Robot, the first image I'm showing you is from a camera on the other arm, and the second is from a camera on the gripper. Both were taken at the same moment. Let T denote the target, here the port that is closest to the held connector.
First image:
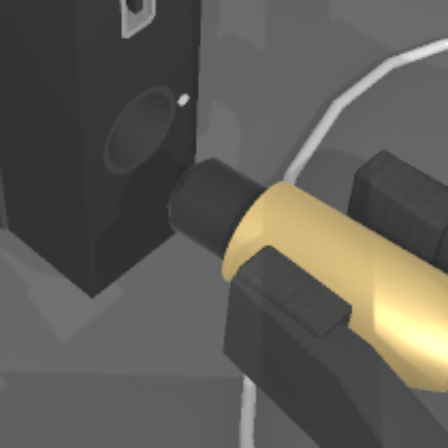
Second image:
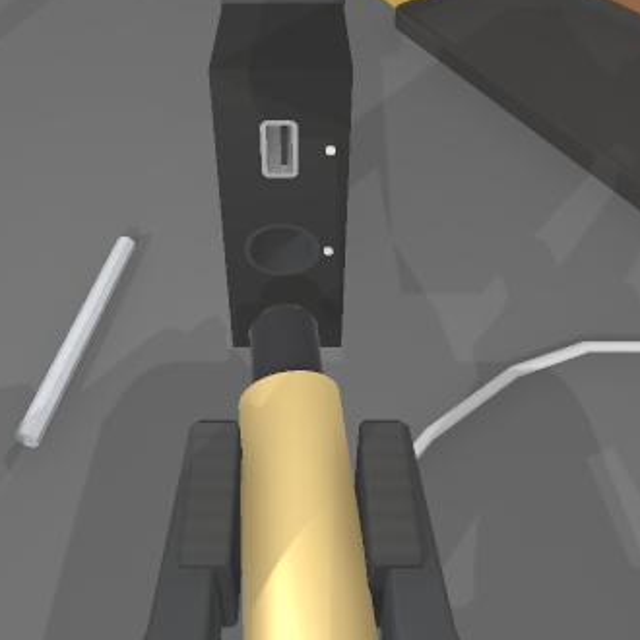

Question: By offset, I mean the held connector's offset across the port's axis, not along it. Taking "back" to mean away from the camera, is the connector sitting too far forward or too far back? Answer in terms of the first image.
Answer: too far back
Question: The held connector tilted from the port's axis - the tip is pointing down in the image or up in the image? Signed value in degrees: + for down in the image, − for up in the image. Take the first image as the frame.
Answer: 4
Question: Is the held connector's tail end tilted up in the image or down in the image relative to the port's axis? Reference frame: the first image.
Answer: up
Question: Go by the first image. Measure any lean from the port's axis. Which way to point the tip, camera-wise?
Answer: Away from the camera.
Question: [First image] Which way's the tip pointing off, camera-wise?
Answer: Toward the camera.
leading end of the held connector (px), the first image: (186, 188)
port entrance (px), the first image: (140, 130)
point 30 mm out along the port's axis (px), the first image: (281, 231)
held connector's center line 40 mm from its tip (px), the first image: (400, 318)
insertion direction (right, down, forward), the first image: [-0.67, -0.56, 0.49]
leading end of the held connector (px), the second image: (282, 317)
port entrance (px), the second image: (282, 250)
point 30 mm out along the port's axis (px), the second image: (278, 418)
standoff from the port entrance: 10.3 mm
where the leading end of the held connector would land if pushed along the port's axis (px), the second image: (283, 269)
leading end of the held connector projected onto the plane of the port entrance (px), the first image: (140, 155)
